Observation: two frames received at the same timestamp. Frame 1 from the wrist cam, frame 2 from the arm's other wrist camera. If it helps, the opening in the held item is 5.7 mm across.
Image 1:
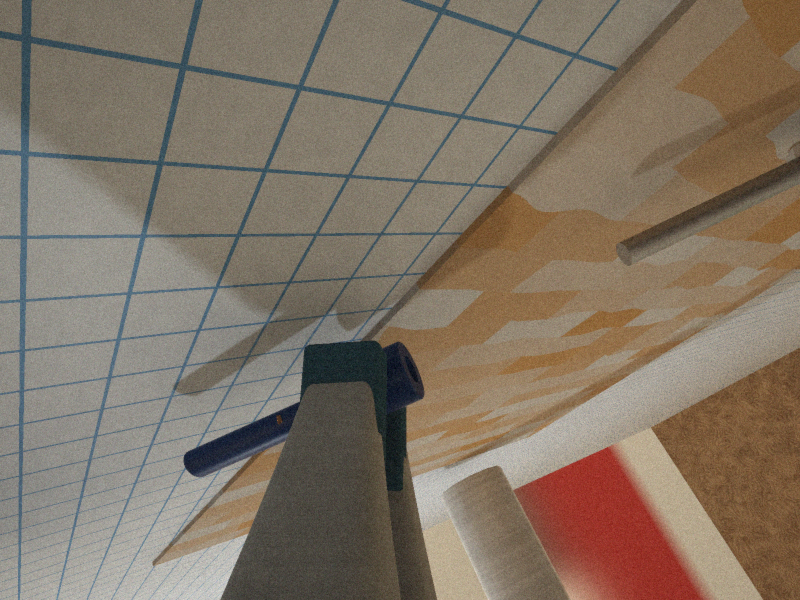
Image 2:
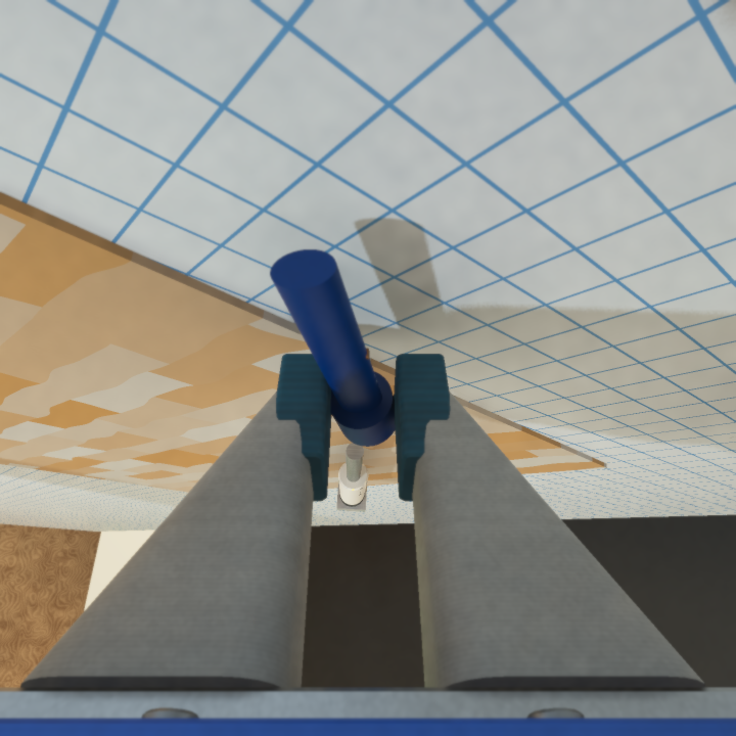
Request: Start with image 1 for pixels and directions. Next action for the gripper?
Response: Swing the held item's rear end 13 deg closer to the camera, pivoting on its leading end. Move the held item 2.3 mm up in the image and 3.2 mm farther from the camera. Then guide it straight on.
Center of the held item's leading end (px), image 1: x=411, y=369
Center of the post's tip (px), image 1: x=623, y=254
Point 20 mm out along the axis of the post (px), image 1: x=538, y=295
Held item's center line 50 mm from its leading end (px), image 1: x=200, y=462
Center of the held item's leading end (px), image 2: x=368, y=418
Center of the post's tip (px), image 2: x=355, y=451
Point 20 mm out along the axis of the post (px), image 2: x=356, y=435
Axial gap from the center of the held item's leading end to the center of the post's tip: 50.2 mm
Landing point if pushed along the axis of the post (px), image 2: x=362, y=462
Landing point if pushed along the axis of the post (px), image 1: x=635, y=261
